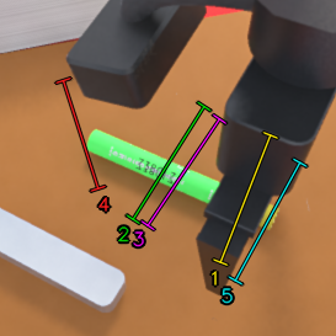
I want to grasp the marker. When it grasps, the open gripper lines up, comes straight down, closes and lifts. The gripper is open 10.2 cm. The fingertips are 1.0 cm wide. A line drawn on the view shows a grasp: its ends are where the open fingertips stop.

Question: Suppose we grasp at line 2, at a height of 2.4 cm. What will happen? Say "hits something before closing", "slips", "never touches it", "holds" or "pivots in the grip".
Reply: never touches it
